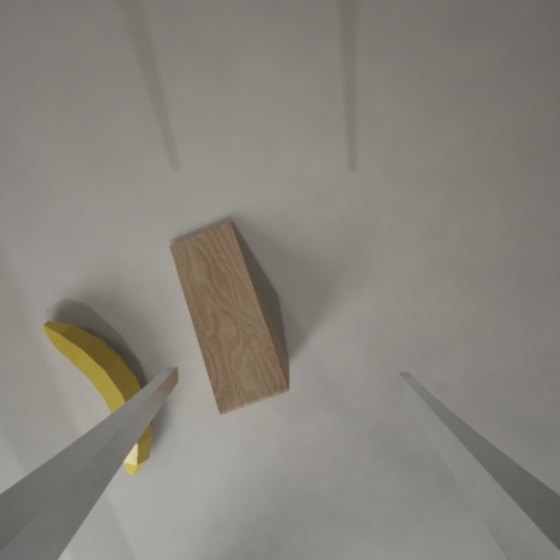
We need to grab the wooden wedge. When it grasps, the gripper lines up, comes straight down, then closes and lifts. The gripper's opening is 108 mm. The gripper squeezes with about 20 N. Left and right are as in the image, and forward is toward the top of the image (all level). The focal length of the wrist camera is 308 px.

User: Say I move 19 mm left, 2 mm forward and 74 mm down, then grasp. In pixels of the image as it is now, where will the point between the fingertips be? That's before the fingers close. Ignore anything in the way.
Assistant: [261, 327]

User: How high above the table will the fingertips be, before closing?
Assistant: 12 mm

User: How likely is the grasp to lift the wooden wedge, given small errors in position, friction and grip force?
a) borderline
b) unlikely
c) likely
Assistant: c
